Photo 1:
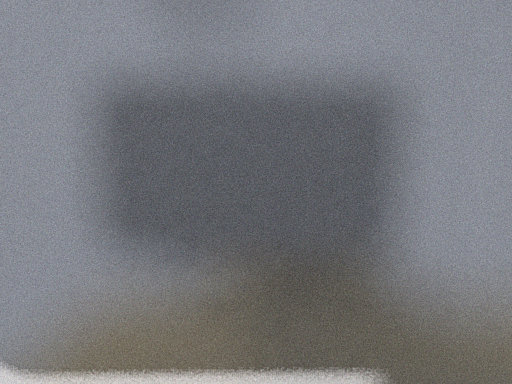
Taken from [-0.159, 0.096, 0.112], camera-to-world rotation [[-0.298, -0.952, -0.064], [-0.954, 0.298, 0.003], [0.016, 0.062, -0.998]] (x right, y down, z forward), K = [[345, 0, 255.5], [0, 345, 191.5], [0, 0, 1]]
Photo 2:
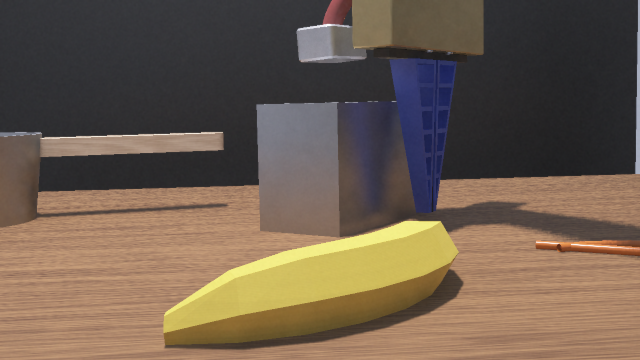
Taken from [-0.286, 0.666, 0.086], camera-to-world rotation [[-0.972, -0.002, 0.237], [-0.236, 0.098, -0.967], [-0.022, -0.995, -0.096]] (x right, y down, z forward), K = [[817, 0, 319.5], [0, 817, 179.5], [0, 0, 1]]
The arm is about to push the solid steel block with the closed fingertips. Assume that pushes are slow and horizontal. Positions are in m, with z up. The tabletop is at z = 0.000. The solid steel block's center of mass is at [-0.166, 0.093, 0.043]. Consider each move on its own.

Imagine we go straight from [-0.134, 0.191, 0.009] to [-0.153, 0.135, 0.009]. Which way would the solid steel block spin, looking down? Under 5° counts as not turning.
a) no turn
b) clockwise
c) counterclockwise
a

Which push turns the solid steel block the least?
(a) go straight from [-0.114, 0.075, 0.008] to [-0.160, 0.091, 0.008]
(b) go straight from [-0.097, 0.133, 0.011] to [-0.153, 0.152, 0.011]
(a)

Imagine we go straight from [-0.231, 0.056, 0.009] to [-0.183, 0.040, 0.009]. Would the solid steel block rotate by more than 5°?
Yes

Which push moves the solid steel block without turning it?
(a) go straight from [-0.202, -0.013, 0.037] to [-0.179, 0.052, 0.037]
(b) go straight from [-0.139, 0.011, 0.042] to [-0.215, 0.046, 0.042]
(a)

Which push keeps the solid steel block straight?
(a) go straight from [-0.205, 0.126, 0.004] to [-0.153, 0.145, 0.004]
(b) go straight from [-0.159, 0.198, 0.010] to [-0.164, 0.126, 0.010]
(b)
